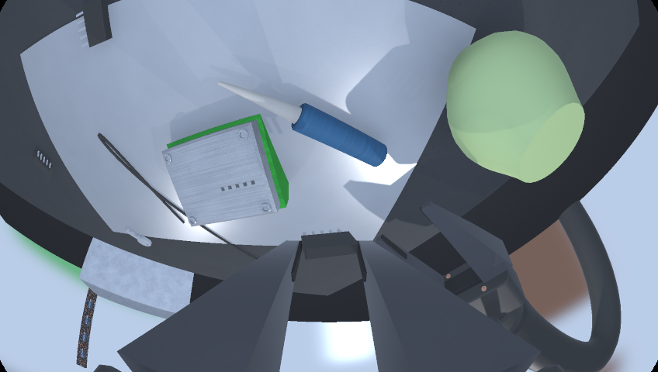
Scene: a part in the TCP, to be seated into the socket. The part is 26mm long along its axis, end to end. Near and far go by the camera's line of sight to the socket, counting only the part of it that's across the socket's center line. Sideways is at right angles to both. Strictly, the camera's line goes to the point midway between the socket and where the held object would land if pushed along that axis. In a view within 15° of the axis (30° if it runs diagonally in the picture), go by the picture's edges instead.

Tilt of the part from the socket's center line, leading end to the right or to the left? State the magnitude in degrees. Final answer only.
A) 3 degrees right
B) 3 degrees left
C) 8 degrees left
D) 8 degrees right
C
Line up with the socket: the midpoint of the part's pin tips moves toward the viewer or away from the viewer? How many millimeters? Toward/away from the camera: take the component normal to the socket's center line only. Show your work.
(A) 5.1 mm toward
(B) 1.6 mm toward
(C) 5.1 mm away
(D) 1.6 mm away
Leading end at (321, 231), socket at (237, 186)
Gap along the axis ≈ 6.0 mm
Pushed straight in, it lands at (321, 226)
Its miss has a component of 7.5 px away from the viewer
Scale that way ≈ 1.48 px/mm
Offset = 7.5 / 1.48 = 5.1 mm
Final answer: A
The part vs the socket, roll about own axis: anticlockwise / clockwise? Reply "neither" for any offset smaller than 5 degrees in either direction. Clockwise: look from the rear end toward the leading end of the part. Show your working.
Across its leading end, its midline runs from (303, 233) to (339, 229)
Matched to the socket, that would run from (303, 236) to (339, 226)
So it's rolled about 13° clockwise
Final answer: clockwise
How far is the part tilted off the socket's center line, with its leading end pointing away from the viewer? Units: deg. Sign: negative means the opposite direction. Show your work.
Leading end at (321, 231)
20 mm back along its center line: (329, 246)
If it were straight, that would be at (321, 252)
The difference has a component of 7.6 px toward the viewer
At about 1.61 px/mm, that's 7.6 / 1.61 = 4.7 mm
Its rear end leans asin(4.7 / 20) = 14° that way, so its leading end points away from the viewer
Final answer: 14
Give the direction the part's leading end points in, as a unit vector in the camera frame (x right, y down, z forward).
[-0.24, -0.21, 0.95]
